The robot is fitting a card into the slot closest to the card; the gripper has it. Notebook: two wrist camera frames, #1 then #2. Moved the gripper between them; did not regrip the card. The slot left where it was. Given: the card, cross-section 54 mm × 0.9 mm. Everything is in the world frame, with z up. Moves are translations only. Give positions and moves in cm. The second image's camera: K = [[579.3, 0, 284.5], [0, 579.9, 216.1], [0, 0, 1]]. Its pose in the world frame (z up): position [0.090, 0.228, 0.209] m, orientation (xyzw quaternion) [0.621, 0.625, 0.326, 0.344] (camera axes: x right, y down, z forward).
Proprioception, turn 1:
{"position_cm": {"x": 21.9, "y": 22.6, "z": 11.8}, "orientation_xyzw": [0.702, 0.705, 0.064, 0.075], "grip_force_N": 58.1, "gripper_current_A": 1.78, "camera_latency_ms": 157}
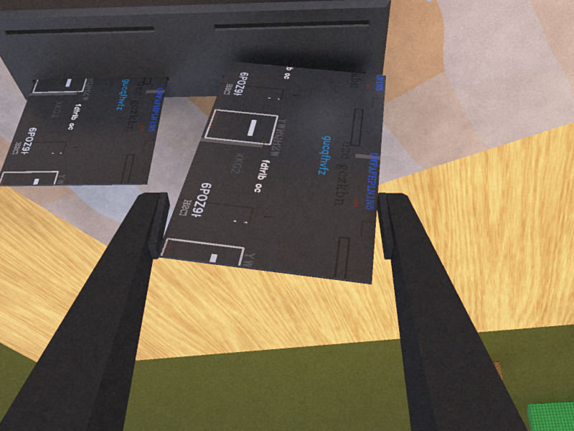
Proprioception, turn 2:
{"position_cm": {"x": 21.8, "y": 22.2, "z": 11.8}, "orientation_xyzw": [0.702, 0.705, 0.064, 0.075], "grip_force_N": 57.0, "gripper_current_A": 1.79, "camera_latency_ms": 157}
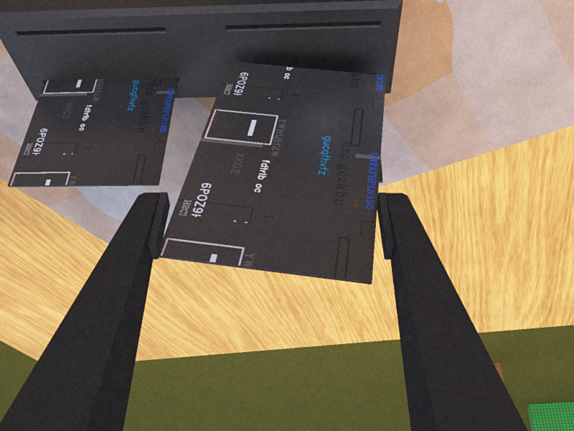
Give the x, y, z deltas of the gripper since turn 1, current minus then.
{"x": -0.1, "y": -0.4, "z": 0.0}

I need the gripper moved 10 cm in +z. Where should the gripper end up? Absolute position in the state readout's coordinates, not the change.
{"x": 21.8, "y": 22.2, "z": 21.8}

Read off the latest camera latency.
157 ms
